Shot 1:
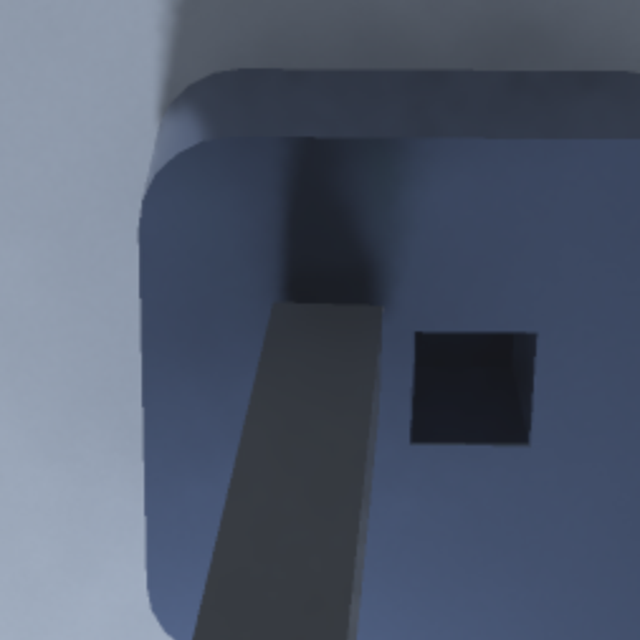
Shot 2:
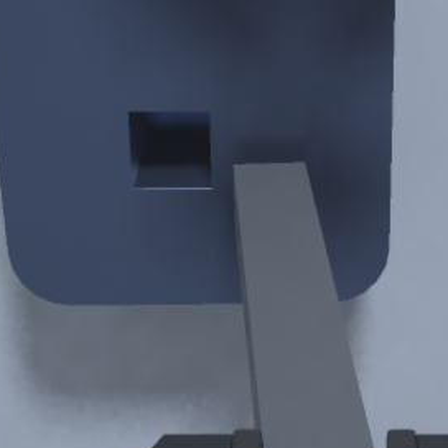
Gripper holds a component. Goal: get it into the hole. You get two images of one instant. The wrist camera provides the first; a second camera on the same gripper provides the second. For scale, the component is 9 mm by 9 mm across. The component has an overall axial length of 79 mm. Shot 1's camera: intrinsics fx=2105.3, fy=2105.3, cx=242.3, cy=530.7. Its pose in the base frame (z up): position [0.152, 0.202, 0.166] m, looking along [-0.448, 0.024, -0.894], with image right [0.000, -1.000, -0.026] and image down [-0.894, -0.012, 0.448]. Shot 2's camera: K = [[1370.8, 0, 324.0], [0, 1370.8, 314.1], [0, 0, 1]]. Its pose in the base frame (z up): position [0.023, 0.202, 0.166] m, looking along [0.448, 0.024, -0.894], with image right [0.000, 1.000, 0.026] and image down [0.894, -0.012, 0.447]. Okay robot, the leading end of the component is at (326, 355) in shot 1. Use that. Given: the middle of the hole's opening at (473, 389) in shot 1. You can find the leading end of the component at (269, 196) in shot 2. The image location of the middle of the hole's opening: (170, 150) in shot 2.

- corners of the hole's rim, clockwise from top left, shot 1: (415, 332), (537, 333), (529, 444), (411, 443)
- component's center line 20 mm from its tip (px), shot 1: (310, 455)
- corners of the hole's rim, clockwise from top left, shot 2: (127, 112), (209, 112), (212, 187), (132, 188)
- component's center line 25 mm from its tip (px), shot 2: (283, 280)
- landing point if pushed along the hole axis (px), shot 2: (270, 184)
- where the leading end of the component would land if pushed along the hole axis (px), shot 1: (326, 336)

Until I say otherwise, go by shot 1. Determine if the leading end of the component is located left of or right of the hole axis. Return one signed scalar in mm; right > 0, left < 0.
-11.9

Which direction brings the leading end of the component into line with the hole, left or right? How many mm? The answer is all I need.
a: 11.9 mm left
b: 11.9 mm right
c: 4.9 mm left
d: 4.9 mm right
b

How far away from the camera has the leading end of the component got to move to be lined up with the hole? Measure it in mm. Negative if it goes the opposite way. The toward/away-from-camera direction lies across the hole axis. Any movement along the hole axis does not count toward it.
6.3

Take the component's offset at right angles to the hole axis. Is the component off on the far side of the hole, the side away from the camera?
No

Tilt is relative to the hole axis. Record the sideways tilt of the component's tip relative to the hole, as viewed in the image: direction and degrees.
Right, 4°

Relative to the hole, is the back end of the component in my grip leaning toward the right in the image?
No

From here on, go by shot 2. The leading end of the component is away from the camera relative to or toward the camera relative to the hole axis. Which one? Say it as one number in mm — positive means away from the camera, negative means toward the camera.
2.9
